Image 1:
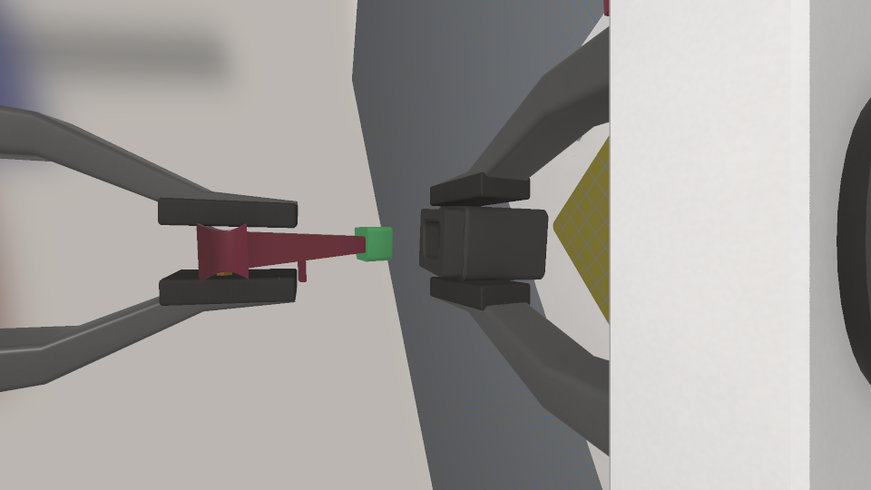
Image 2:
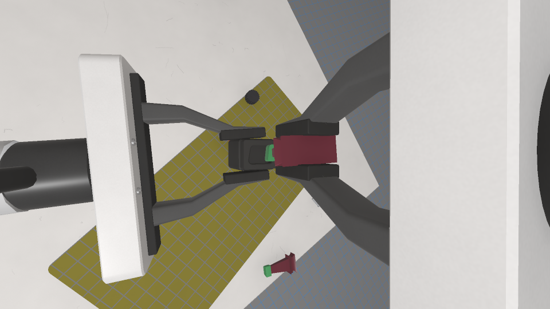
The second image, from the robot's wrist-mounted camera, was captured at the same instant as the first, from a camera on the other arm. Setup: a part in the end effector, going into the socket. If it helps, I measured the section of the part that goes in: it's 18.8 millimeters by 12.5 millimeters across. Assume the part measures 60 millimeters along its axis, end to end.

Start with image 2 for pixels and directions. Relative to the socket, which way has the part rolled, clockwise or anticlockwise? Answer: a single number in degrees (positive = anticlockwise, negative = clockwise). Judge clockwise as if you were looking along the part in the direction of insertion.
2.8
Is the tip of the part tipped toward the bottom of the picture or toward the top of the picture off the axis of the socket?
down
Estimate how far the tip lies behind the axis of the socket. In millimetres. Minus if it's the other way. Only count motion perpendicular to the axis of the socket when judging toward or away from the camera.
5.2
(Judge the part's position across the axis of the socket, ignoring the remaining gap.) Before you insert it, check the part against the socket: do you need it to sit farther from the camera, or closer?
Closer
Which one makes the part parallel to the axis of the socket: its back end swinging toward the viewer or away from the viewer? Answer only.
away
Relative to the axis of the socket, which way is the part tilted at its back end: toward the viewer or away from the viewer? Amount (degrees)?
8.1° toward
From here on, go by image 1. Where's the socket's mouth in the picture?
x=430, y=240
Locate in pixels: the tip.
x=385, y=242
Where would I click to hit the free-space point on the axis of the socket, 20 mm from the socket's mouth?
x=378, y=239
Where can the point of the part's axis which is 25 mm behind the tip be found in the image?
x=318, y=245
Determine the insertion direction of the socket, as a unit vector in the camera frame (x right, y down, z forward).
[0.95, 0.01, 0.32]
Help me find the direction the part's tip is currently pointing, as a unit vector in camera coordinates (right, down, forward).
[0.89, -0.04, 0.45]
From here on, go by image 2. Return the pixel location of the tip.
x=275, y=152
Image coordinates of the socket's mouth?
x=261, y=154
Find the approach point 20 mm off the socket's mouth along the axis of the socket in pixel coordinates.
x=271, y=155
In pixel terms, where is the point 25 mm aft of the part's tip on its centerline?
x=287, y=151
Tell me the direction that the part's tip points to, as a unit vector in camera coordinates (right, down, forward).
[-0.32, 0.03, 0.95]
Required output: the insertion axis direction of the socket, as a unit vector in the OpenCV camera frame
[-0.45, -0.01, 0.89]
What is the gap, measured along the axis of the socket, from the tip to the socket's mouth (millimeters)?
16.5
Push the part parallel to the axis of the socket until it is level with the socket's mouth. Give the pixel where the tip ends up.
x=266, y=152
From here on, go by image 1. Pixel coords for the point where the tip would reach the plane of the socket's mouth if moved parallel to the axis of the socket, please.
x=426, y=243
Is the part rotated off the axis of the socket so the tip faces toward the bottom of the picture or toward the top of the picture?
up
